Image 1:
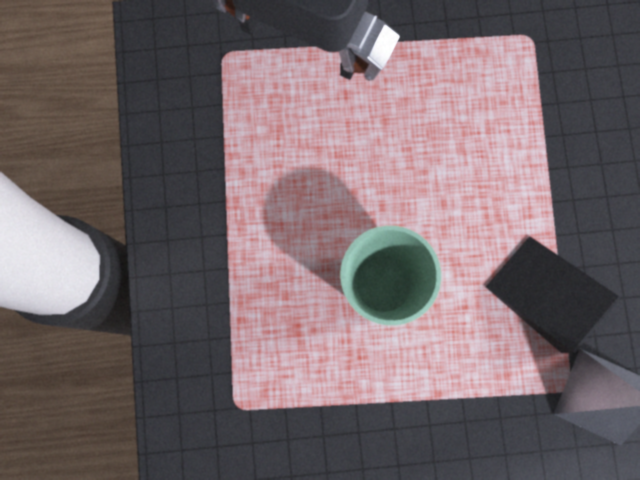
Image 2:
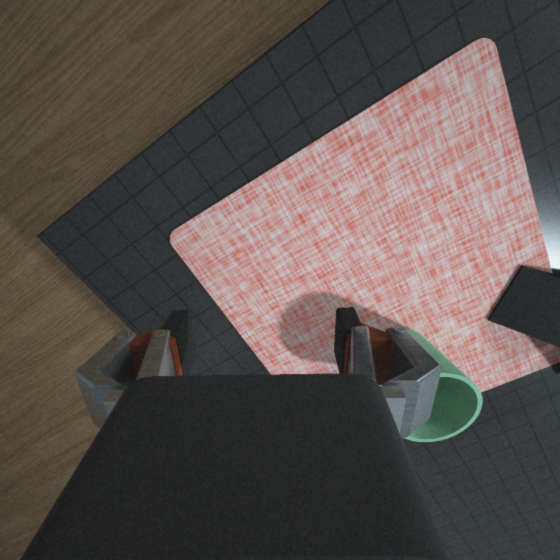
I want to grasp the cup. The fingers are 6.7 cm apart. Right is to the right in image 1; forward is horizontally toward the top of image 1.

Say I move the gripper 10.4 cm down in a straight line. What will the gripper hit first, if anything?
Nothing
